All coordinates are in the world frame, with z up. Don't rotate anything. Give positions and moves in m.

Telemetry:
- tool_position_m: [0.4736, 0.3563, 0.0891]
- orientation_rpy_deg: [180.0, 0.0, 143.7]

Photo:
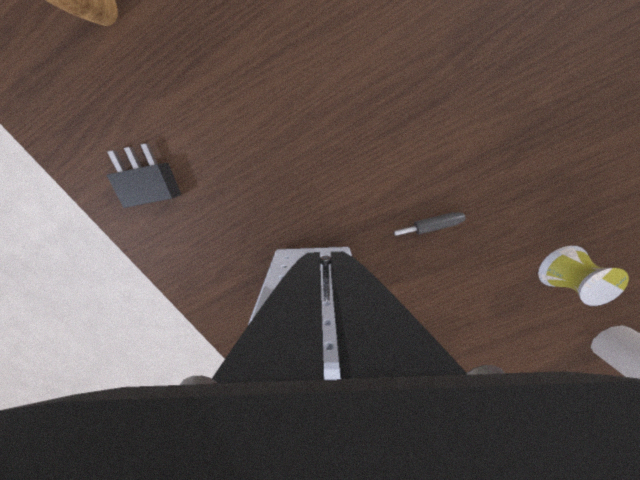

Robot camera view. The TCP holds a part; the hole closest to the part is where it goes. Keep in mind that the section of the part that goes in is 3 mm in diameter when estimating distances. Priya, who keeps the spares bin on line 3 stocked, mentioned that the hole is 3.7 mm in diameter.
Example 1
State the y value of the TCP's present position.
0.3563 m
